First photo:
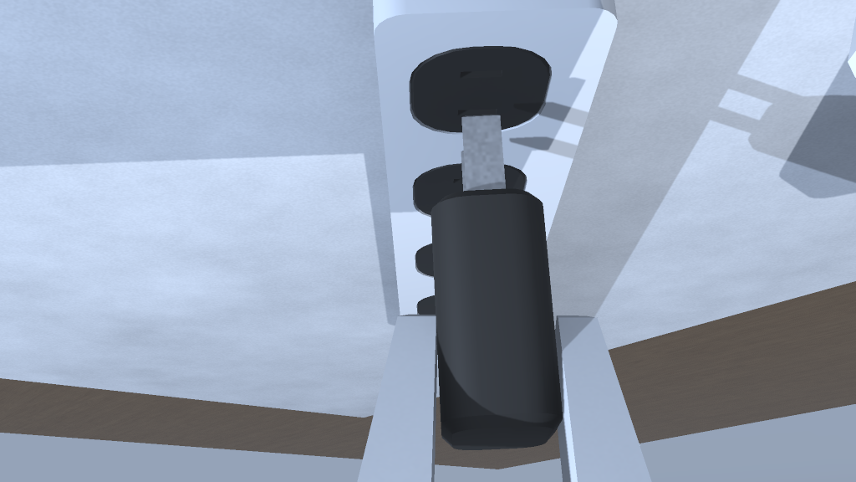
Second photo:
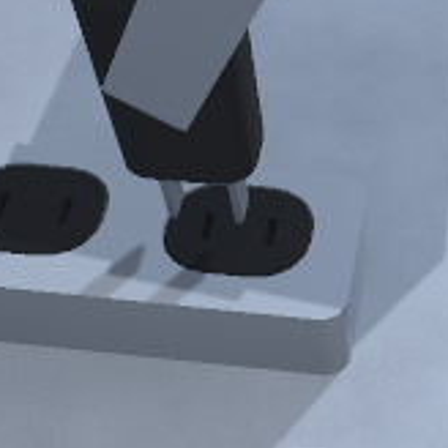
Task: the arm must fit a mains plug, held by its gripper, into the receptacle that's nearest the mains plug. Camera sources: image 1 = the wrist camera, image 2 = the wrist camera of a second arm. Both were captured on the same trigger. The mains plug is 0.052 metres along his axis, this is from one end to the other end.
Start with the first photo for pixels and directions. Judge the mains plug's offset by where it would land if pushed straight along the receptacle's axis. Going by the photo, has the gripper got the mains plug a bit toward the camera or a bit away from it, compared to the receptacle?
A bit away from the camera, 4.9 mm.
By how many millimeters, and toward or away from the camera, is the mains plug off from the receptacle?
4.9 mm away from the camera.
